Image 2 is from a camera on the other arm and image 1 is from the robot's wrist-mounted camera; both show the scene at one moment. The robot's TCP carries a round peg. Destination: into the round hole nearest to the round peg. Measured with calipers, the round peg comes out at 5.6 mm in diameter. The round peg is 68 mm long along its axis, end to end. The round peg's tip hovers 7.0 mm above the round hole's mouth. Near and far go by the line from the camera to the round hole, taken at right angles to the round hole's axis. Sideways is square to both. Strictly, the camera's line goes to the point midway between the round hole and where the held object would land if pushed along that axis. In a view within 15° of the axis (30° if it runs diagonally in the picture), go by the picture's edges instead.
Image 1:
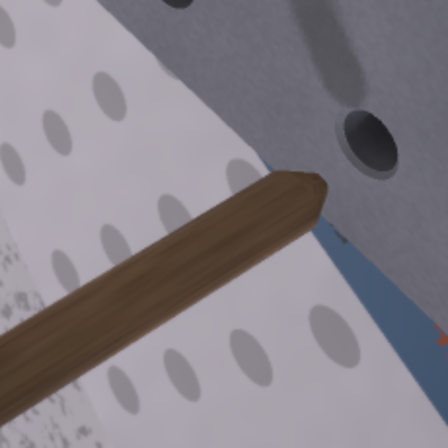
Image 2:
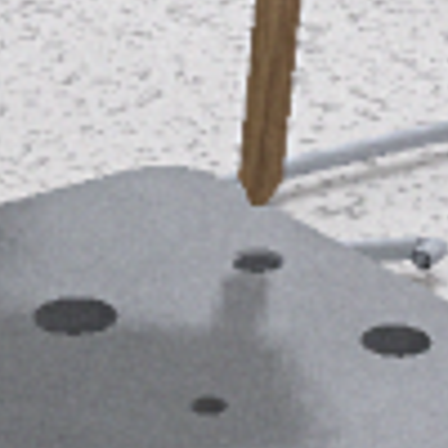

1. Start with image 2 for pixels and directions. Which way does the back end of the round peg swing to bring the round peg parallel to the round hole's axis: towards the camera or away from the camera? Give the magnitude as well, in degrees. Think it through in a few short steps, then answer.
If it were straight, the round peg would be seen about 67° from end-on
It's seen about 71° from end-on
Its back end leans 71 - 67 = 4° away from the camera, so its leading end points towards the camera
Final answer: Towards, 4°
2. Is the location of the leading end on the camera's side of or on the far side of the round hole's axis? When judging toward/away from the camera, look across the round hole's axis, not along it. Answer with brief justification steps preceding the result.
Image 2: leading end at (258, 204), round hole at (256, 260)
Image 1: leading end at (319, 183), round hole at (366, 142)
Let g be the gap along the axis, d the offset away from image 2's camera, and s the offset to the right in image 2
s ≈ 0.0 mm
In image 2 it looks 6.9 mm out along the axis: 0.91 g + 0.42 d = 6.9
In image 1 it looks 1.3 mm across the axis (down is positive): 0.98 d - 0.18 s = 1.3
Solving: g = 7.0 mm, d = 1.3 mm
Final answer: Far side
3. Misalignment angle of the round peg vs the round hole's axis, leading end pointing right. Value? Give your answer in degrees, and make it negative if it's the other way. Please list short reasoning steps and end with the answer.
Leading end at (258, 204)
20 mm back along its center line: (273, 46)
If it were straight, that would be at (261, 49)
The difference has a component of 12.5 px right
At about 8.41 px/mm, that's 12.5 / 8.41 = 1.5 mm
Its back end leans asin(1.5 / 20) = 4° that way, so its leading end points left
Final answer: -4
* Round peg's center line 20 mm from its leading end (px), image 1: (150, 287)
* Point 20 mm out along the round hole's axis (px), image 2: (259, 108)
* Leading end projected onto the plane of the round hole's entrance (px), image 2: (257, 255)
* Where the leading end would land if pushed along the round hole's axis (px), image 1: (372, 156)
